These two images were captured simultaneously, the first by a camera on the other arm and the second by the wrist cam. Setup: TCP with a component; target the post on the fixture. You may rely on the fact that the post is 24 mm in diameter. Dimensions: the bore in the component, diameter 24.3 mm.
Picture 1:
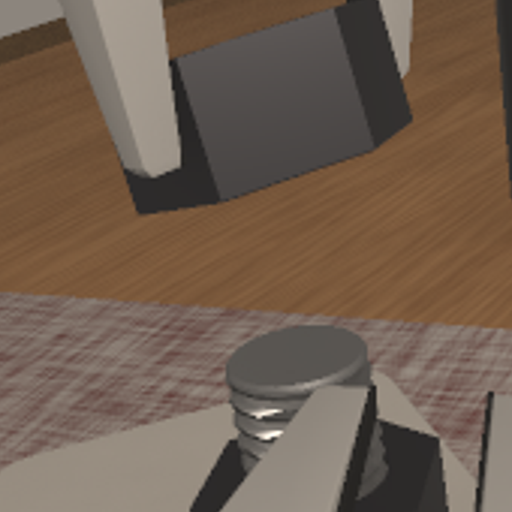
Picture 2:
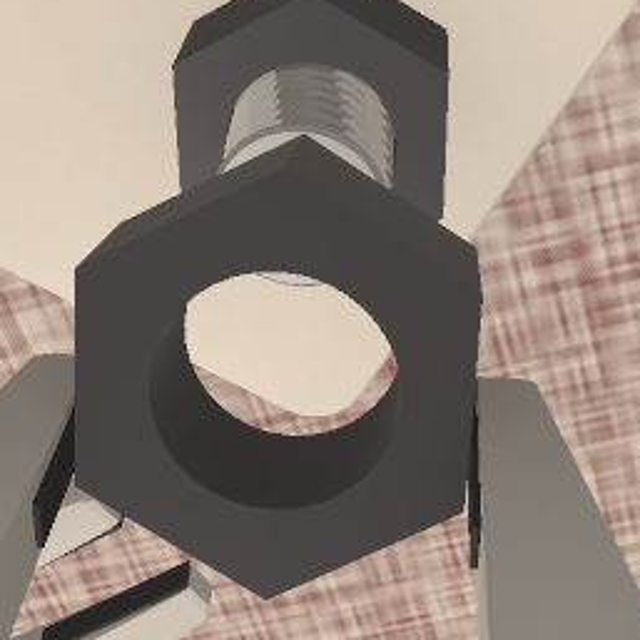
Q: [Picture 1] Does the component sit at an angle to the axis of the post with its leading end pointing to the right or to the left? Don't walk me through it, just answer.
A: right

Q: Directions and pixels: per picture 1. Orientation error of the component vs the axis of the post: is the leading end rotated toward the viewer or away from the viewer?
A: toward

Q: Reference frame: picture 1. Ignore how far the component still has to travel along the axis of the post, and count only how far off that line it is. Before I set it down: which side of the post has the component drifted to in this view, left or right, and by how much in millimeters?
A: Right, 1.8 millimeters

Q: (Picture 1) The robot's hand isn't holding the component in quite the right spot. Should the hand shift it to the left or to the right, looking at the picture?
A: It should shift it to the left.

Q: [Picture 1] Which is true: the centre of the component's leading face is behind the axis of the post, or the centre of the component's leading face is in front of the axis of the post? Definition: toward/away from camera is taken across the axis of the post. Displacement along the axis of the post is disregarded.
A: behind

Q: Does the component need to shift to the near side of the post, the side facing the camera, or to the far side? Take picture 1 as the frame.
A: near
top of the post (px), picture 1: (295, 354)
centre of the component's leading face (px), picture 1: (277, 167)
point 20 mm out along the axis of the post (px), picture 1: (276, 236)
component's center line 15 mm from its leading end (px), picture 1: (248, 72)
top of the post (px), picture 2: (299, 210)
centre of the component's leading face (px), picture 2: (295, 332)
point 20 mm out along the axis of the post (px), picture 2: (285, 283)
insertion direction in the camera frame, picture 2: [-0.01, -0.50, 0.86]
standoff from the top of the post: 30.5 mm
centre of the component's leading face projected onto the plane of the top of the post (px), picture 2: (314, 214)
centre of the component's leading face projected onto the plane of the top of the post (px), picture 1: (306, 349)
